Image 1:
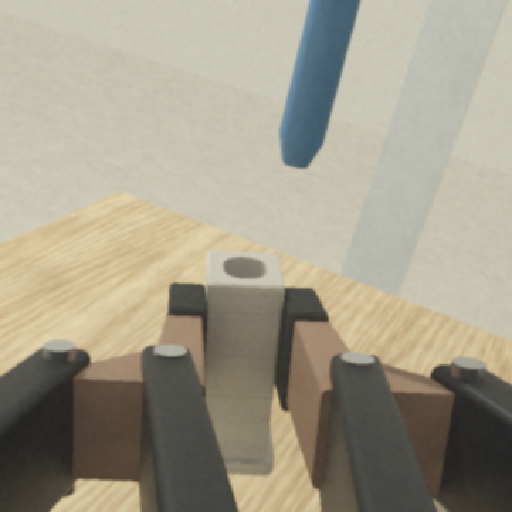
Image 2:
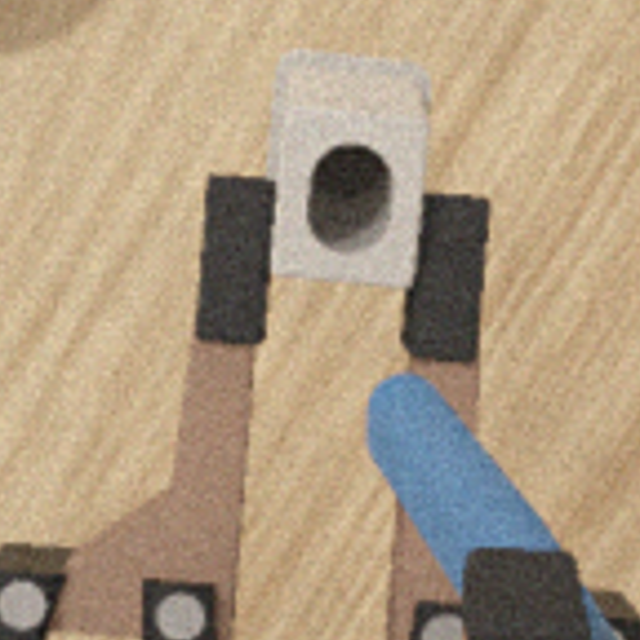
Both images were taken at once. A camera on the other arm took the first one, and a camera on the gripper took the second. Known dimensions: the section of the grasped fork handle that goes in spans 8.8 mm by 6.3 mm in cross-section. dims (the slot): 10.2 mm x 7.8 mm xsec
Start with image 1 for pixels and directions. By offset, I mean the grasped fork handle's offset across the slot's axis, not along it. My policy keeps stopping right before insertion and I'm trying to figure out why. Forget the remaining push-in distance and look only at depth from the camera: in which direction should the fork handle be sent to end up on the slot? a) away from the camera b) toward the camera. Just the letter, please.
a

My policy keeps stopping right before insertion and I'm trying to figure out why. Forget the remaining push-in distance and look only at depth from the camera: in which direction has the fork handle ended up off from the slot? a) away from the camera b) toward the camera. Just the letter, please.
b

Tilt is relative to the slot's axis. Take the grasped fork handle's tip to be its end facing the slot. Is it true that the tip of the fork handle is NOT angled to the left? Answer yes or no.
no

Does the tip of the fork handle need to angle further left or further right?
Further right

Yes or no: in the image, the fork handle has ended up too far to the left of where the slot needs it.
No
